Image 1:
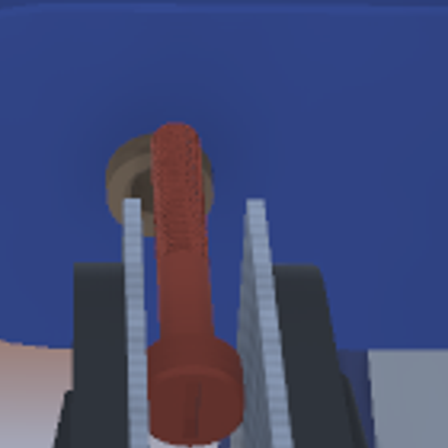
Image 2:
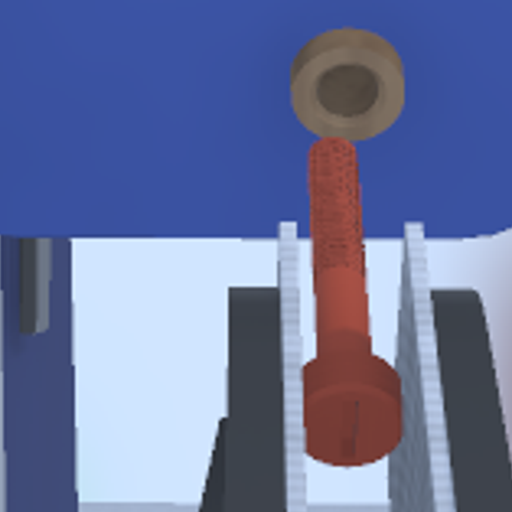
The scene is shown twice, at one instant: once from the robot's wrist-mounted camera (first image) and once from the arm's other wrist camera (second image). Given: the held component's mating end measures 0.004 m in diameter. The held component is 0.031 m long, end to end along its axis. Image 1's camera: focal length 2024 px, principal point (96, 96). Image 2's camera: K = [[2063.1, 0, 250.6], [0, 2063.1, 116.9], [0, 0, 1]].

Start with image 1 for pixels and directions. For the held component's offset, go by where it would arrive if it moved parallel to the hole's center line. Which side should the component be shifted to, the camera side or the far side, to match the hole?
The far side, 6 mm.
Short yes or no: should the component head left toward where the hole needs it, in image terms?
Yes
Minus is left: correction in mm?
-1 mm
